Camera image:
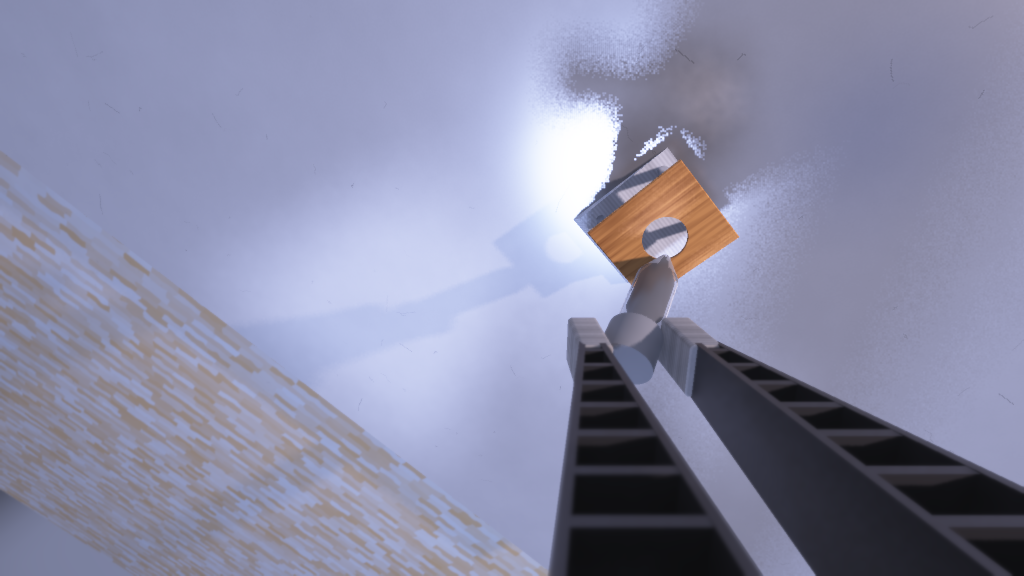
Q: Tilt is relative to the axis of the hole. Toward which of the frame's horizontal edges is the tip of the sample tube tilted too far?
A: Toward the top edge
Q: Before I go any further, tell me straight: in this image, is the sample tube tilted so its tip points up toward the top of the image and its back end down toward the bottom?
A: Yes
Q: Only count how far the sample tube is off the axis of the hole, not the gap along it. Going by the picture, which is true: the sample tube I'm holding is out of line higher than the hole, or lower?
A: lower
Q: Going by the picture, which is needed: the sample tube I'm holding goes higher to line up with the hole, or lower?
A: higher
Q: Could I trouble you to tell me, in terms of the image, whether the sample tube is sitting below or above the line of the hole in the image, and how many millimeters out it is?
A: Below, 8 mm
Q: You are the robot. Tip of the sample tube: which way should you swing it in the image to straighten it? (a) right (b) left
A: b
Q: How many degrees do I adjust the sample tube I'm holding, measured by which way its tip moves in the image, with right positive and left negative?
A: -21°
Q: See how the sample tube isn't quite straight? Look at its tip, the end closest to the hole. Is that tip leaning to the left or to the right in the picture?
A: Right
